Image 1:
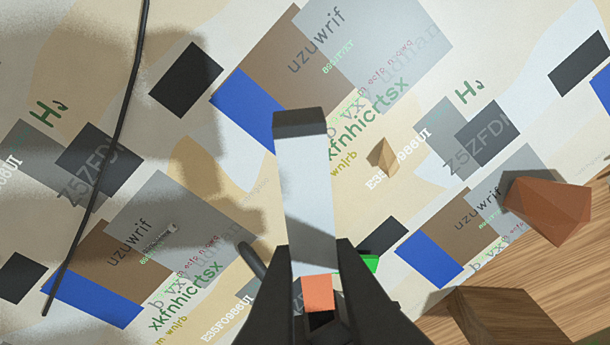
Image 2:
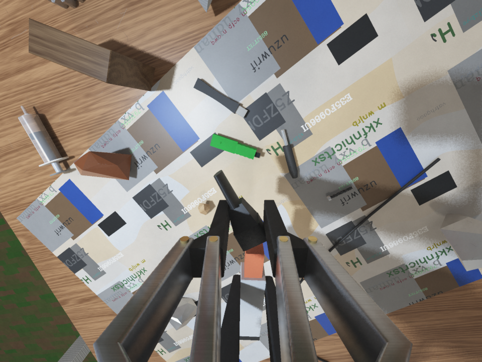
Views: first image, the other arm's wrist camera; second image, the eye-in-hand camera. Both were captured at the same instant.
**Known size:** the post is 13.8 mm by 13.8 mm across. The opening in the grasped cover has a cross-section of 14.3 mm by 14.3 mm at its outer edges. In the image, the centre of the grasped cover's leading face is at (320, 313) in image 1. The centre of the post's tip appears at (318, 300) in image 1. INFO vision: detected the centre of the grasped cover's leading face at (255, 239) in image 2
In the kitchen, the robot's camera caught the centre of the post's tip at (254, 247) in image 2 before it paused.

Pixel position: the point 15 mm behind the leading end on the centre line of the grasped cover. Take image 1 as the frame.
(337, 328)
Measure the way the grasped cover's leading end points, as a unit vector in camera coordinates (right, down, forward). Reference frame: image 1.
[-0.59, -0.65, -0.48]
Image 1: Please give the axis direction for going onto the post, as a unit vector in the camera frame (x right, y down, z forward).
[-0.10, -0.90, -0.42]
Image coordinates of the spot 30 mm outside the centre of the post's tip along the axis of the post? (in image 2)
(257, 213)
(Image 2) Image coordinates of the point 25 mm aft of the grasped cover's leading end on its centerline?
(239, 211)
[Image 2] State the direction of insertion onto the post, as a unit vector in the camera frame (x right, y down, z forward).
[-0.05, 0.94, 0.35]
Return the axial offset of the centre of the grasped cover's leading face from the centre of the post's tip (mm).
8.2
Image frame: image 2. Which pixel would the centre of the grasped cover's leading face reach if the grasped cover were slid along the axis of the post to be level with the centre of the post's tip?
(254, 247)
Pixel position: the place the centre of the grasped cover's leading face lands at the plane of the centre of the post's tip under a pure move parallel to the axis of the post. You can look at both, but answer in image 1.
(319, 300)
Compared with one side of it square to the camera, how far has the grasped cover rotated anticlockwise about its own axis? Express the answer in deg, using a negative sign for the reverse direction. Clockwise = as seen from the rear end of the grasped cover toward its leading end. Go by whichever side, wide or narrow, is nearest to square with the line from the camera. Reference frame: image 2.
-13
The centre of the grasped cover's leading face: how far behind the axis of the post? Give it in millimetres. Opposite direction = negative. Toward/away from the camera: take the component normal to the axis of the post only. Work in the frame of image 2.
-0.1
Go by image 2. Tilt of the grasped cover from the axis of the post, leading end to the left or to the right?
Right
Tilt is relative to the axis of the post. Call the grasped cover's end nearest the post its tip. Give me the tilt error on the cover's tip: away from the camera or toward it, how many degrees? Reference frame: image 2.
Toward the camera, 5°
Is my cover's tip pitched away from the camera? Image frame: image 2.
No.
